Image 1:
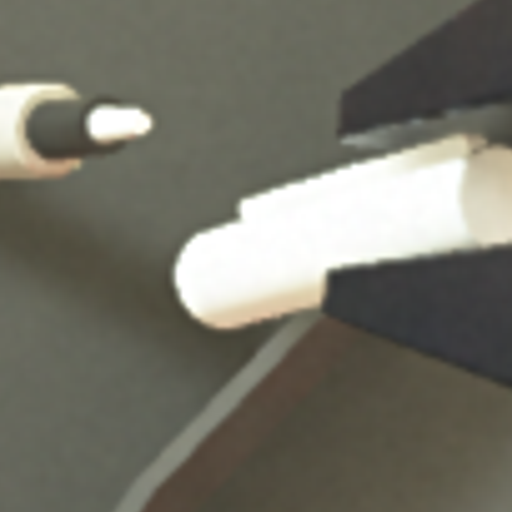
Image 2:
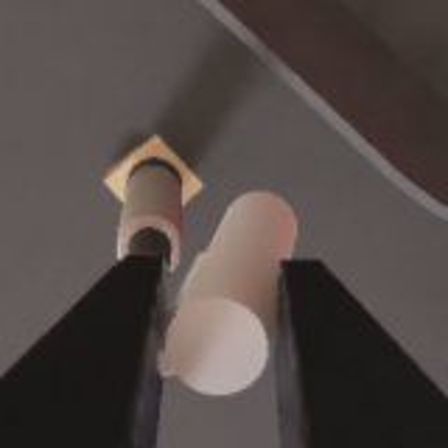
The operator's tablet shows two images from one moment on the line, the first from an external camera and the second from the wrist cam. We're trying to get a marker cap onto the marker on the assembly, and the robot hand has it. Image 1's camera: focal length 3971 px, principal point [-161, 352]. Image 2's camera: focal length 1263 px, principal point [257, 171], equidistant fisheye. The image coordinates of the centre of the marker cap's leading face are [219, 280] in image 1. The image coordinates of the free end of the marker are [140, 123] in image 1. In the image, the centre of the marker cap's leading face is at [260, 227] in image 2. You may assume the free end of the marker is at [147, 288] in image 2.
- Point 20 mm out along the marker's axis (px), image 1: [225, 116]
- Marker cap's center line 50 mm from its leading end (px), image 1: [467, 210]
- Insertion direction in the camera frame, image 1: [-0.40, -0.02, 0.92]
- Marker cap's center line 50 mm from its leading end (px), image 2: [223, 329]
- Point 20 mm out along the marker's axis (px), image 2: [144, 331]
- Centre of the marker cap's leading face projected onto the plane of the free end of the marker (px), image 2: [258, 222]
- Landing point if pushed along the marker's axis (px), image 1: [206, 280]
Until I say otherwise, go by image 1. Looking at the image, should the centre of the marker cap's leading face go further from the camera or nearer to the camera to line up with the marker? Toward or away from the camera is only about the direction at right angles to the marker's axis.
Nearer
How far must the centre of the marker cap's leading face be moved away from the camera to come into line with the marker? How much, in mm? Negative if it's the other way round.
-7.8
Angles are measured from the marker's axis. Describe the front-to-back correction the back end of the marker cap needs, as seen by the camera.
Leaning toward the camera
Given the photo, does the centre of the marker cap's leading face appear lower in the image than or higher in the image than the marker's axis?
Lower
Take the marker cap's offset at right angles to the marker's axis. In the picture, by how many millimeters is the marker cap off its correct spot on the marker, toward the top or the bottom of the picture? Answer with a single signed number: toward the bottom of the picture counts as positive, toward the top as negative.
+18.8 mm
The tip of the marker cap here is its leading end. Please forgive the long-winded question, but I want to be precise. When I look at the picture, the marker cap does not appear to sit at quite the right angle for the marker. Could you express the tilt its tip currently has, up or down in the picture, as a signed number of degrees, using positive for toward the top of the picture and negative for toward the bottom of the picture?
-8°
